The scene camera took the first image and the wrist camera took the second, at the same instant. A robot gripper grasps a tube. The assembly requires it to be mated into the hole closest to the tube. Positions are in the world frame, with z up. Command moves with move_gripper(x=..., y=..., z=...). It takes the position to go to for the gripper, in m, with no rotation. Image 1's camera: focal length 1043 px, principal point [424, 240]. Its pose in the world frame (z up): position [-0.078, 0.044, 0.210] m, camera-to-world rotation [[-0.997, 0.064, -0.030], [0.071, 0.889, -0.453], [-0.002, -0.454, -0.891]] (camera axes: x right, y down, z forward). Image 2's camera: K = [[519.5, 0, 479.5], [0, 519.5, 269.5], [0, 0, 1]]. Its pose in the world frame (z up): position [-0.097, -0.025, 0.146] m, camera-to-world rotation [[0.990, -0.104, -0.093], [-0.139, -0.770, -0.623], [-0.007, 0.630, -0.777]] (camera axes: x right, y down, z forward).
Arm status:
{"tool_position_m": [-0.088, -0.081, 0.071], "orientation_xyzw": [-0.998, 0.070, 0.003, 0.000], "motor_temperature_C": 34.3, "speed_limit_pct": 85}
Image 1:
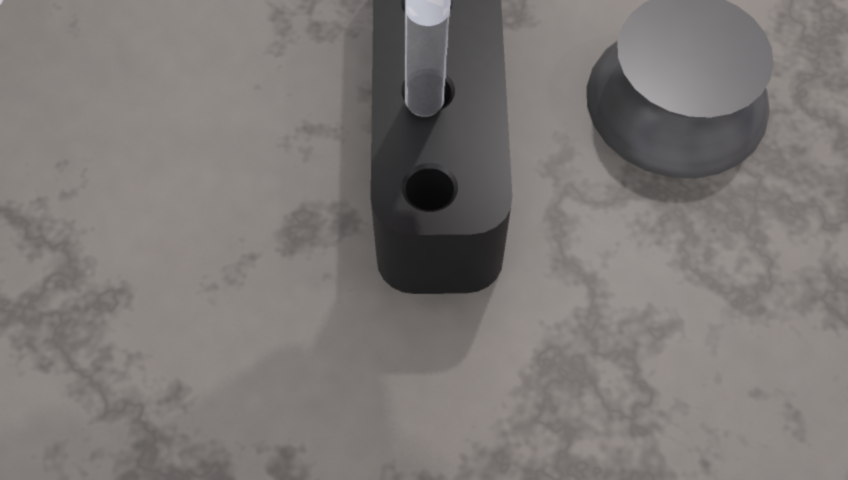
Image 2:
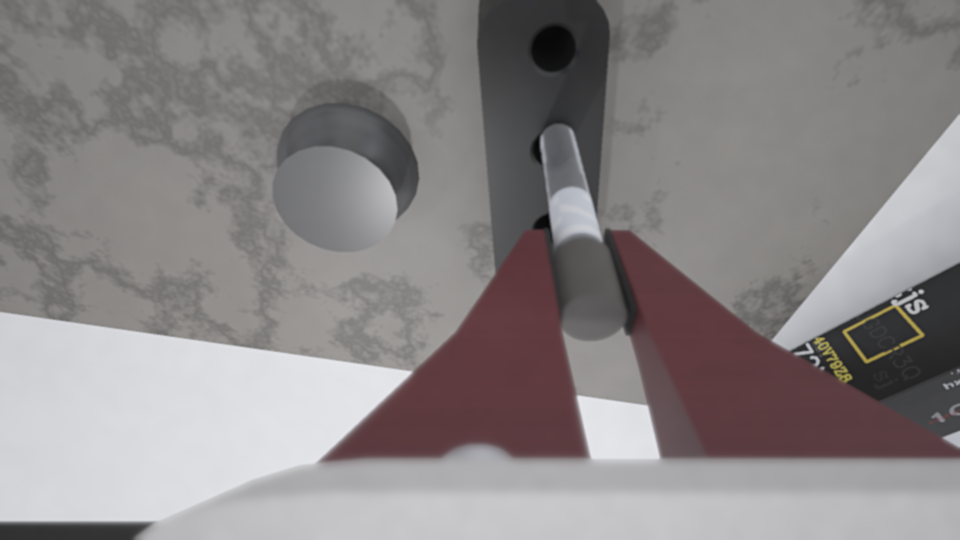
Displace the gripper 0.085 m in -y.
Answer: move_gripper(x=-0.088, y=-0.166, z=0.071)
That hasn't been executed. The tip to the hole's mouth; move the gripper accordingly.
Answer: move_gripper(x=-0.089, y=-0.084, z=0.070)
